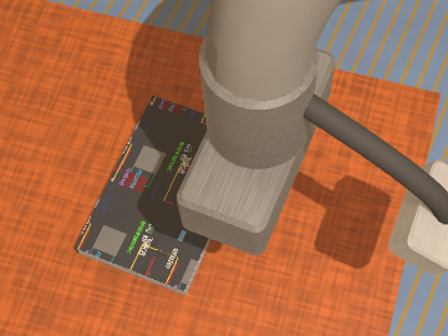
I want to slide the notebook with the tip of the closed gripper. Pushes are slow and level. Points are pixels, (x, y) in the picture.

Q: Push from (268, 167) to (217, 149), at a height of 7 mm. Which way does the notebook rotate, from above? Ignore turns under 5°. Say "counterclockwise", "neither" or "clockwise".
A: counterclockwise

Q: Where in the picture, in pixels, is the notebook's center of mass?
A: (168, 191)

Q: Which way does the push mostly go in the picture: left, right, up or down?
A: left
